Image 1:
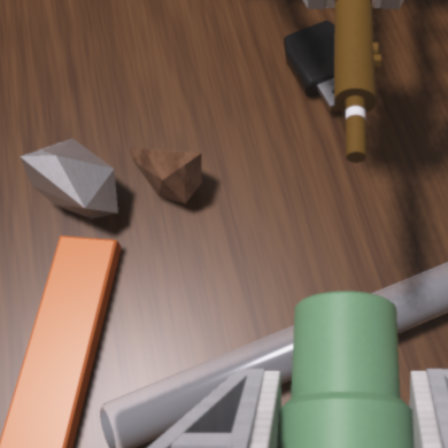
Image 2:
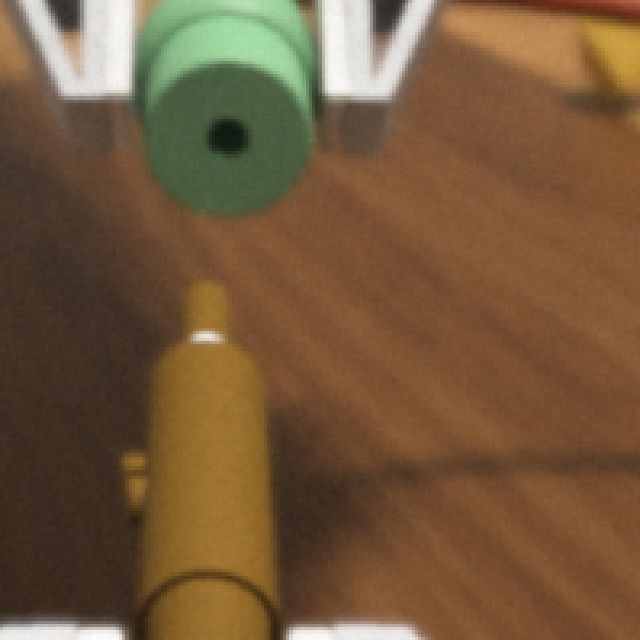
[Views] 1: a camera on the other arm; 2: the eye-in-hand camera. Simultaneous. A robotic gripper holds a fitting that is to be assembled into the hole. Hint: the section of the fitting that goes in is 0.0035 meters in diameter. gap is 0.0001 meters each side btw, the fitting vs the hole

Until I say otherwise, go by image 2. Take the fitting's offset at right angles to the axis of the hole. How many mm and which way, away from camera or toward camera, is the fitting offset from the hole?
3 mm away from the camera.
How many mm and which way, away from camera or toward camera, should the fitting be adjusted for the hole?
3 mm toward the camera.
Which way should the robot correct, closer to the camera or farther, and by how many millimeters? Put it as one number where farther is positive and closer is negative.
-3 mm
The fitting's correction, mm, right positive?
2 mm
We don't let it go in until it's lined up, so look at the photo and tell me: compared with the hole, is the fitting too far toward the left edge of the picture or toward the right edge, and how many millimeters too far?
Toward the left edge, 2 mm
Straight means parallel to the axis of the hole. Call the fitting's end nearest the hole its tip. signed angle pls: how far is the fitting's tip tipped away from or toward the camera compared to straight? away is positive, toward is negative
-4°
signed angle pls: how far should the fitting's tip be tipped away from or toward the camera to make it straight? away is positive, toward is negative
+4°
